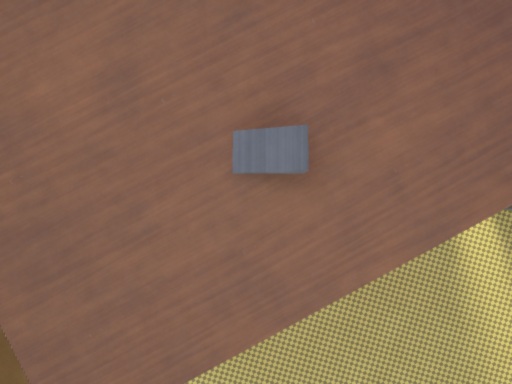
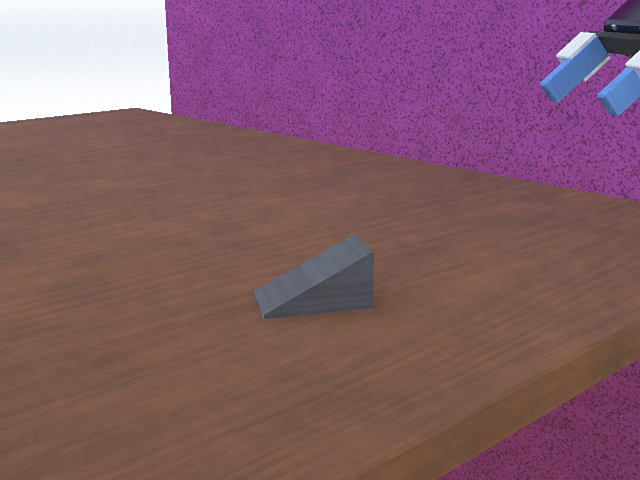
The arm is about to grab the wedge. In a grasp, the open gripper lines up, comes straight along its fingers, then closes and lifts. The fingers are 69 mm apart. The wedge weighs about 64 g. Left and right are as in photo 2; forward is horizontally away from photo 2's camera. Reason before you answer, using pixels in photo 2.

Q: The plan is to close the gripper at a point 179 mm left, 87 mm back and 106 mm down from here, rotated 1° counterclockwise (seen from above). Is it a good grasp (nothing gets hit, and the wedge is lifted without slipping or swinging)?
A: Open fingertips: [324, 258] and [355, 289]
Their height above the table: 20 mm
Way in: clear.
The fingers overlap it by 27 mm from their tips.
Width at the pads: 44 mm
Once gripped, the pads press on it head-on.
Weight: about 64 g
Center of mass: [326, 282]
The pads can hold that.
Answer: Yes.
